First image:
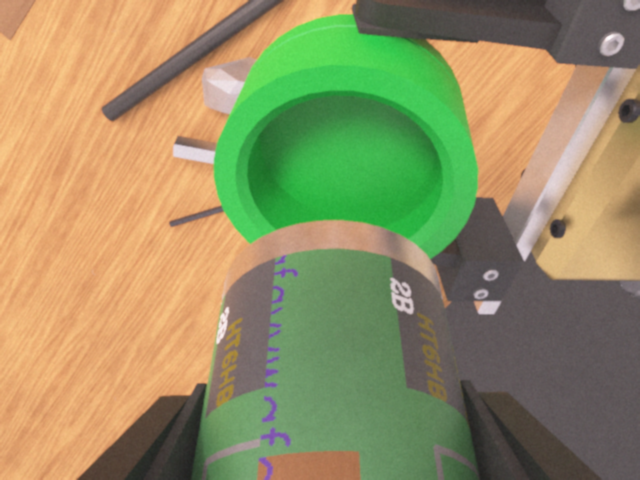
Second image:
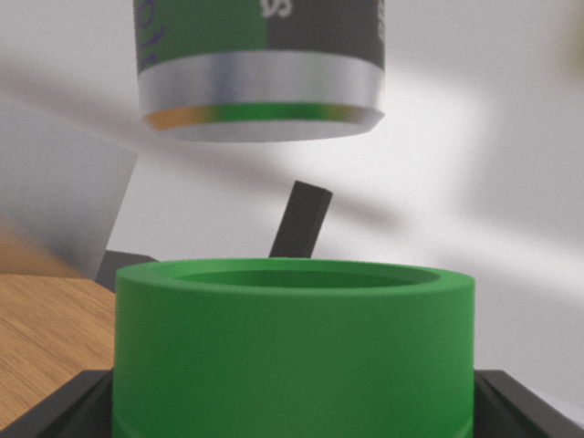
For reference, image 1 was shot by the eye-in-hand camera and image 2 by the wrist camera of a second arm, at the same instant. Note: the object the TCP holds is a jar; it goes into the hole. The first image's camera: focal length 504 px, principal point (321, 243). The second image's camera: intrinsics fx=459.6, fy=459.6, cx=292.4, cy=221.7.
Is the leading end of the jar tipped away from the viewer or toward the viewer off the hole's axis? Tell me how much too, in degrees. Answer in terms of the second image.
away, 6°
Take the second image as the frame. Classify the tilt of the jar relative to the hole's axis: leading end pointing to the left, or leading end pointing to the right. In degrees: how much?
right, 3°
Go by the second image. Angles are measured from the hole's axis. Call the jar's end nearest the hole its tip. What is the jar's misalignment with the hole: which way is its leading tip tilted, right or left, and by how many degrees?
Right, 3 degrees
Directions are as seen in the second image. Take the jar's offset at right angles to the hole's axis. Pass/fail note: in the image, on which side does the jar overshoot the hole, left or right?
Left
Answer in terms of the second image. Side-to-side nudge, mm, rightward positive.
5 mm
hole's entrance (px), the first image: (342, 191)
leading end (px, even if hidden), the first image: (331, 287)
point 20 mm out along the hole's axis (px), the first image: (334, 261)
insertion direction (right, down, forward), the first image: [0.10, -0.68, 0.72]
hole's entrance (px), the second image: (295, 269)
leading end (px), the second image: (265, 134)
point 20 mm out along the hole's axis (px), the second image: (298, 143)
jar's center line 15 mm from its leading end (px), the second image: (261, 36)
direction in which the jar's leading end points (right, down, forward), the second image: [0.03, 0.99, 0.10]
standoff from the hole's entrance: 21 mm
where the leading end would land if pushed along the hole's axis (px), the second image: (261, 269)
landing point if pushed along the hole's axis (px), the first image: (339, 211)
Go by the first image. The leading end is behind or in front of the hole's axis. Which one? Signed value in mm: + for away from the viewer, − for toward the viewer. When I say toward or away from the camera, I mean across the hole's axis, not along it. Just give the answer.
5
